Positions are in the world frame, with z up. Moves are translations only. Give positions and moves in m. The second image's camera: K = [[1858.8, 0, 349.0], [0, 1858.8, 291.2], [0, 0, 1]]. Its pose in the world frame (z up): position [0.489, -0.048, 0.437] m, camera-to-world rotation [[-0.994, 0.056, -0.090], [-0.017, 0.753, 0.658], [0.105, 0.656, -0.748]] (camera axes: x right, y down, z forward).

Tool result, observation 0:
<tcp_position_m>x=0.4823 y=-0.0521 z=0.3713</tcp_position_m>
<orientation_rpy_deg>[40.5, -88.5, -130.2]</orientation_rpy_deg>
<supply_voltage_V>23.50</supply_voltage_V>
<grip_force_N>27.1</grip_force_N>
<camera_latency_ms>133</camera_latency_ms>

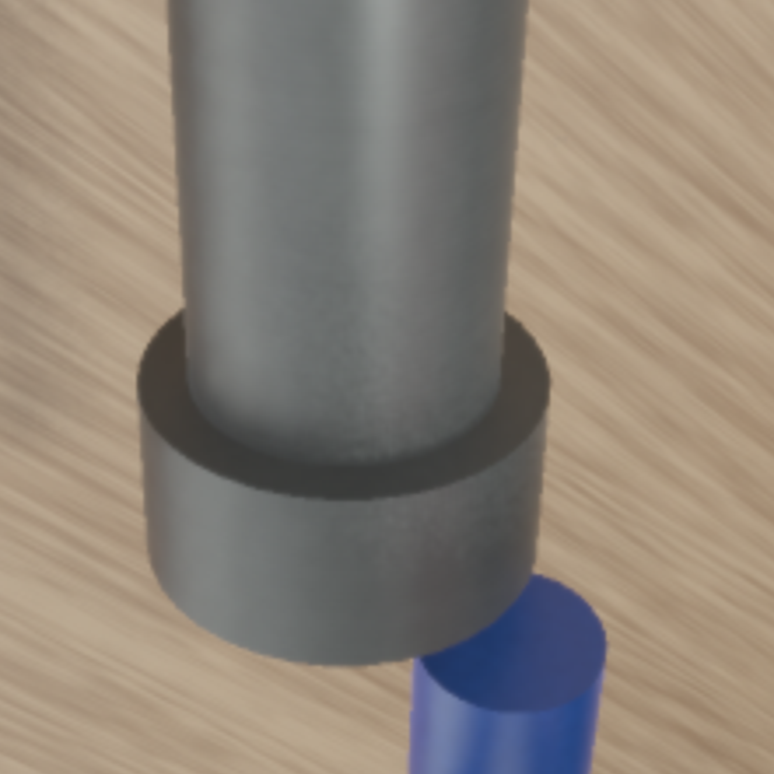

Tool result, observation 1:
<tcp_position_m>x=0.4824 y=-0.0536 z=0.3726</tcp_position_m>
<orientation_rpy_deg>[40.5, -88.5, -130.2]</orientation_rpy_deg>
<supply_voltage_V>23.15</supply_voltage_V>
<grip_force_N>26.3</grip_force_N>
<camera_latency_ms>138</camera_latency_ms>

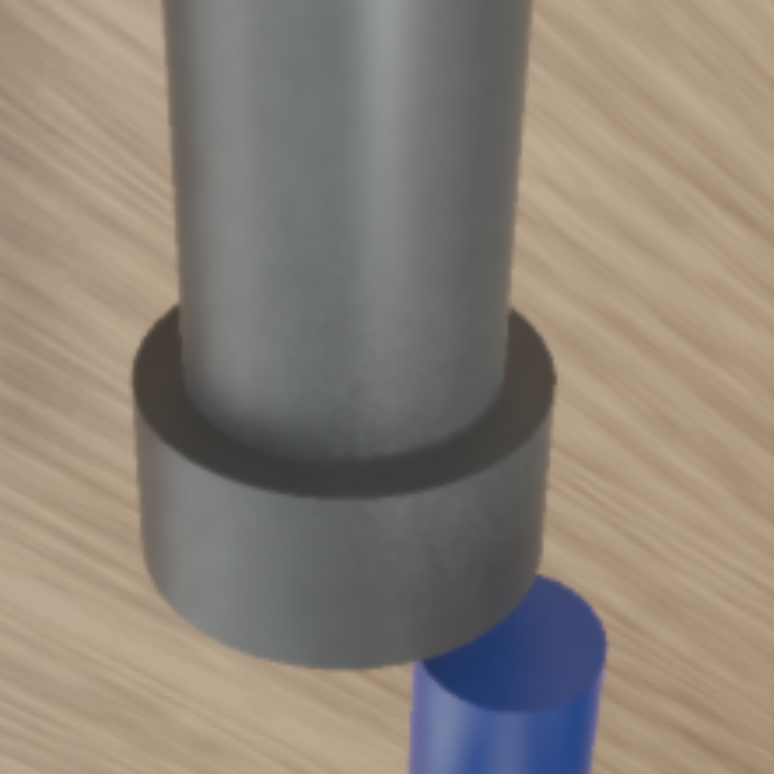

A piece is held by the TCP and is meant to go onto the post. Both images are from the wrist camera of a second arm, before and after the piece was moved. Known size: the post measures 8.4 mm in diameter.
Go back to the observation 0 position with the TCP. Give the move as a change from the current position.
x=-0.0001 y=0.0015 z=-0.0013
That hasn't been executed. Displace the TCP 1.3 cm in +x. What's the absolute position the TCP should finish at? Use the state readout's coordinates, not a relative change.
x=0.4954 y=-0.0536 z=0.3726
